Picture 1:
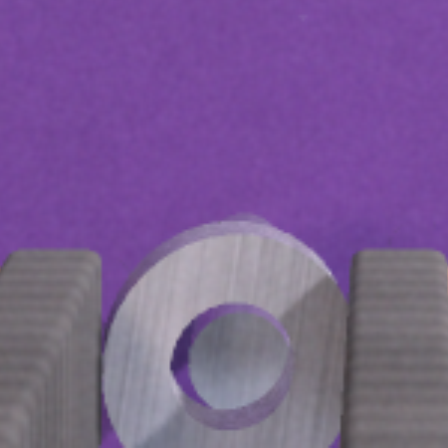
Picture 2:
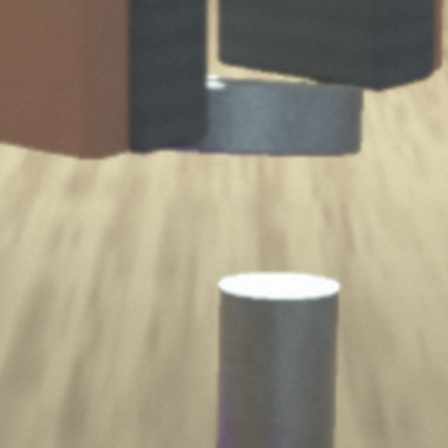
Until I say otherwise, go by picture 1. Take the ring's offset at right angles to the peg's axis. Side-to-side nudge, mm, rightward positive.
1.0 mm
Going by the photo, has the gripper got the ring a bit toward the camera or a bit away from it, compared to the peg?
A bit toward the camera, 4.8 mm.
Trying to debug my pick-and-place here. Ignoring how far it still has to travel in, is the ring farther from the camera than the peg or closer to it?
Closer
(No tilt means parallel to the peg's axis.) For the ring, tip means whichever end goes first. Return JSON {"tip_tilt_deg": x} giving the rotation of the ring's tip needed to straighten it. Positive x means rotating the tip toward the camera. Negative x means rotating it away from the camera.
{"tip_tilt_deg": 3}
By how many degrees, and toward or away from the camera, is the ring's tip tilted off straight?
3 degrees, away from the camera.
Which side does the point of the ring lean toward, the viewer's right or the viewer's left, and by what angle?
The viewer's left, 5°
